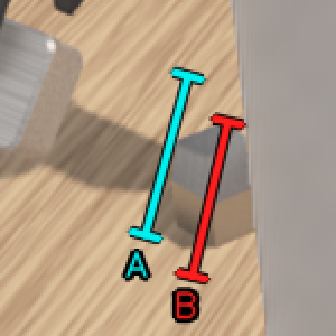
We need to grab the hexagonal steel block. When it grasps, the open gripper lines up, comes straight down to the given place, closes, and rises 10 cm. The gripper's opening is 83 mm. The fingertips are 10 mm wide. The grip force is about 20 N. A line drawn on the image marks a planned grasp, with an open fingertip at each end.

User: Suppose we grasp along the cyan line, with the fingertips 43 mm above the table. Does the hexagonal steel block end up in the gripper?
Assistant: No
